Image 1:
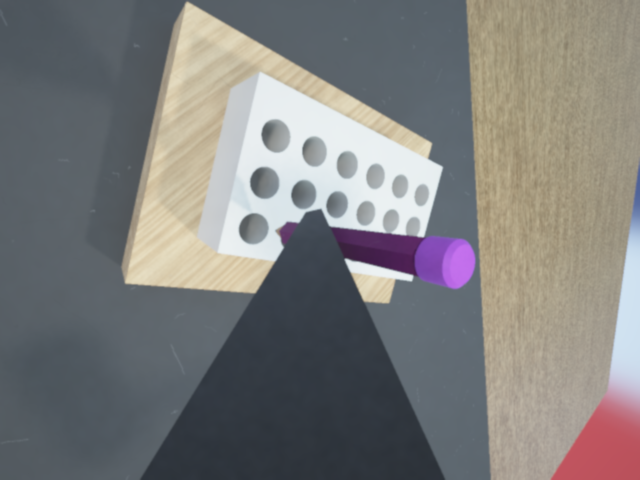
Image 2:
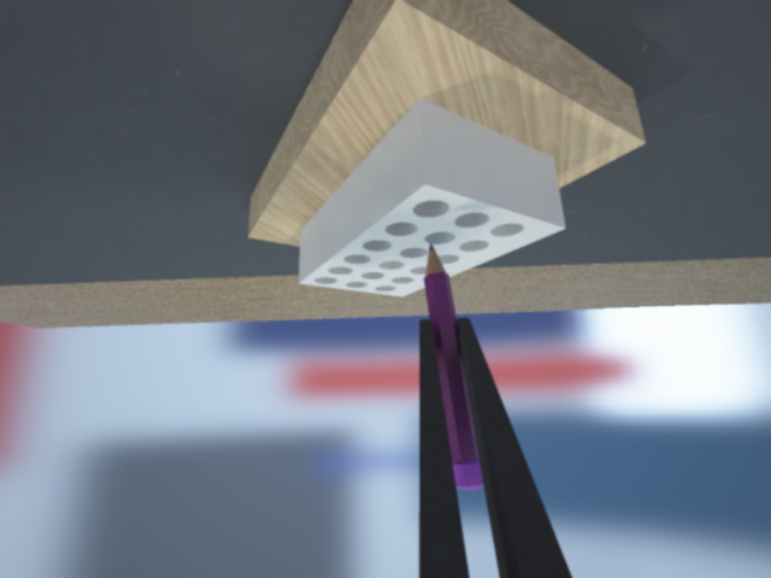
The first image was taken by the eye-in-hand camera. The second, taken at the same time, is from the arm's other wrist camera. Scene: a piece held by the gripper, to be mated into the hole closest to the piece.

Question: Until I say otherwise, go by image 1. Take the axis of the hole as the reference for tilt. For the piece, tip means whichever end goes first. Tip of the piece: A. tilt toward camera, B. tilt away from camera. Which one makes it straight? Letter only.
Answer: A
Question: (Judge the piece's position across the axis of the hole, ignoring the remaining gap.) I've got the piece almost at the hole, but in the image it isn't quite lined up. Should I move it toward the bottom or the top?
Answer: bottom
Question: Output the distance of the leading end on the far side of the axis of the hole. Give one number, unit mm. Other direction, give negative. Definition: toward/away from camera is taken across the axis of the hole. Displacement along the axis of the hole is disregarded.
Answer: 3.9
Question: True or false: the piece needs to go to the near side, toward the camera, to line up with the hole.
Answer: True
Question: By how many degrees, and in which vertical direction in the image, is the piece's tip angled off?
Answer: 4° down
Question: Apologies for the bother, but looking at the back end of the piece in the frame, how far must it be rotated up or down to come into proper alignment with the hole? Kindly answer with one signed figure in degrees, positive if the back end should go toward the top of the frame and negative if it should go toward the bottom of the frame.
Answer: -4°
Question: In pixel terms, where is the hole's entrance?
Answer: (254, 228)
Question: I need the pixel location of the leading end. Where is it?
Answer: (275, 230)
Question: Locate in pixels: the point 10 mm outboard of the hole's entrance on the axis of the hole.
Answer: (263, 232)
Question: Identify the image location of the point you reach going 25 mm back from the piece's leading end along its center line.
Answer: (305, 236)
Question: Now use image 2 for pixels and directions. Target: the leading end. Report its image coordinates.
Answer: (430, 243)
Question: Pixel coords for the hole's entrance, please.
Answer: (431, 209)
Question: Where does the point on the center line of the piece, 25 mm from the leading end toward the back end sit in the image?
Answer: (440, 304)
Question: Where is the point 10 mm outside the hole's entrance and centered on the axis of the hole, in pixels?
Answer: (432, 232)
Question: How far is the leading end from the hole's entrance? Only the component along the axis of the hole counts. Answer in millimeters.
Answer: 12.7 mm
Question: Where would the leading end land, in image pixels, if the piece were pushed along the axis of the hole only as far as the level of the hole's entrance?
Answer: (428, 214)
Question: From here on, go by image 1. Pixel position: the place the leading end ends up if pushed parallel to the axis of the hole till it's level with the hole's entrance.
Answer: (263, 226)
